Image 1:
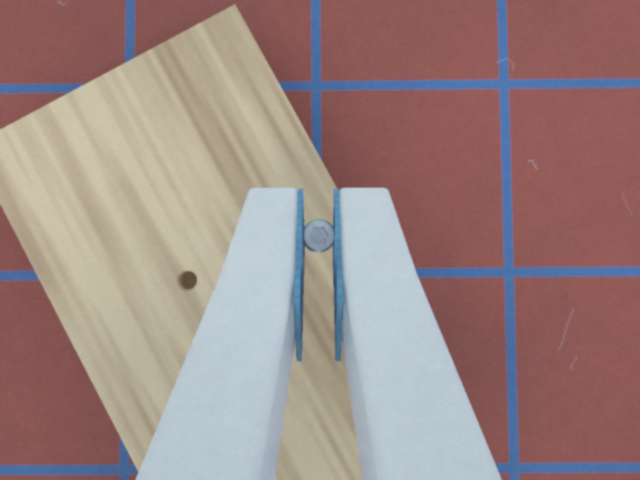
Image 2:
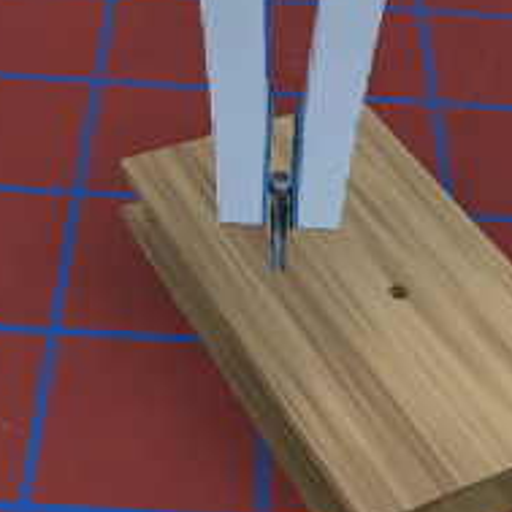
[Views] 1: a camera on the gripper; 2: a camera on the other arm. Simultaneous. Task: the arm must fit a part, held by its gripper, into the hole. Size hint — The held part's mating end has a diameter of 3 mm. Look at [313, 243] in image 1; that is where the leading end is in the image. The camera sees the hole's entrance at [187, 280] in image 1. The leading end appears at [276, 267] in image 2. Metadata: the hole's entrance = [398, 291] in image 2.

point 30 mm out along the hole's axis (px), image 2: [425, 171]

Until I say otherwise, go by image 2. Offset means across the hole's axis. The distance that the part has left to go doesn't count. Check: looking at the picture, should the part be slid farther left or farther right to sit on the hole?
Farther right

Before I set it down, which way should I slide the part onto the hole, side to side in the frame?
Right
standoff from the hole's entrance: 10.5 mm
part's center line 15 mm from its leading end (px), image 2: [279, 205]

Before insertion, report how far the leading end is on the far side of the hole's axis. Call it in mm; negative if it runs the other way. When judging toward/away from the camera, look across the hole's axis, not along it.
-10.0
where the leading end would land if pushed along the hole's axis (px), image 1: [314, 246]
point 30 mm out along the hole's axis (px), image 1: [134, 282]
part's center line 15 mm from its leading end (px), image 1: [317, 238]

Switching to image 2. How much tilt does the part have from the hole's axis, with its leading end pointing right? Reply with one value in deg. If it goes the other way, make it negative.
2.9

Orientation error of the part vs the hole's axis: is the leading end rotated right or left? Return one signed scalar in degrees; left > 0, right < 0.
-2.9
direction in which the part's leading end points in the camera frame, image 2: [-0.01, 0.70, 0.71]
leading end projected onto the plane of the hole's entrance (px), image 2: [272, 307]
